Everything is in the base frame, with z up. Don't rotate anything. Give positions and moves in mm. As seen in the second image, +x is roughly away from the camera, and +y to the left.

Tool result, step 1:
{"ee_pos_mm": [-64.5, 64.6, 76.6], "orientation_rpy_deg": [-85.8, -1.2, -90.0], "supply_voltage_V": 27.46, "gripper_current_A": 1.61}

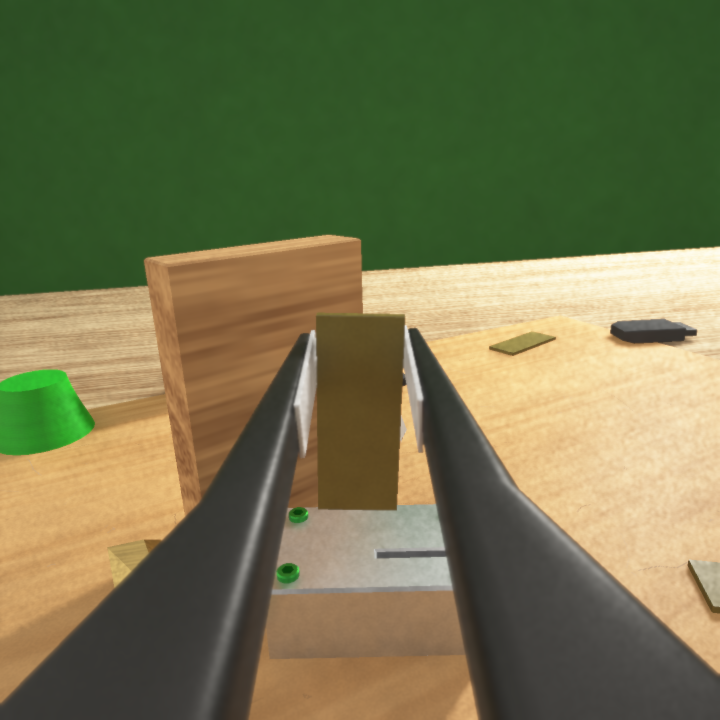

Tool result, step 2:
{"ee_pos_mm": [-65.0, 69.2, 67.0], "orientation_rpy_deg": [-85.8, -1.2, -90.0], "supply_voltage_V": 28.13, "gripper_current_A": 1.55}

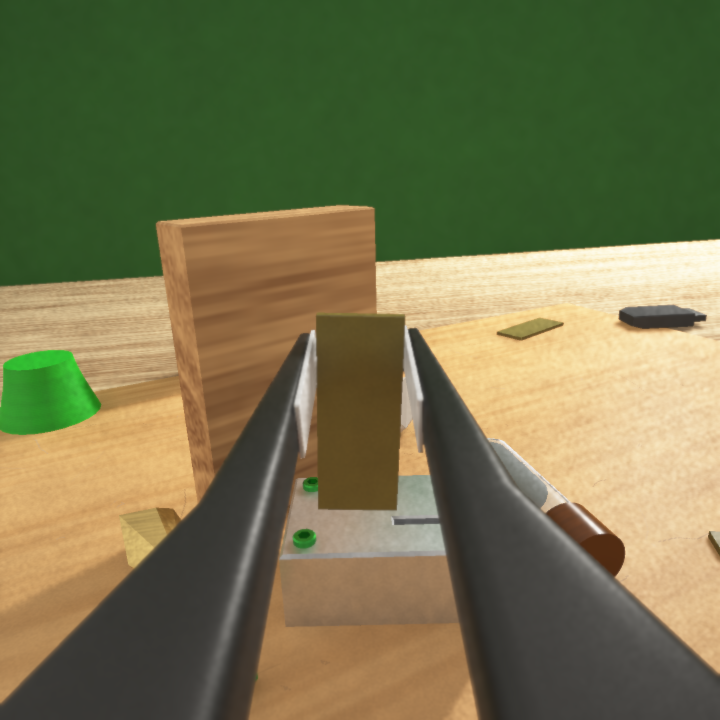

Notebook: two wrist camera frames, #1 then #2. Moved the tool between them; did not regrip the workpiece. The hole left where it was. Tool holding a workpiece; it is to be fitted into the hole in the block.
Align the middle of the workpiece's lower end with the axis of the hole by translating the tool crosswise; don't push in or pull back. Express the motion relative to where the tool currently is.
[5.7, -18.5, 0.0]
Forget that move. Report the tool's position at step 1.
[-64.5, 64.6, 76.6]
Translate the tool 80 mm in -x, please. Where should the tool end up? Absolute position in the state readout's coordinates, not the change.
[-145.0, 69.2, 67.0]
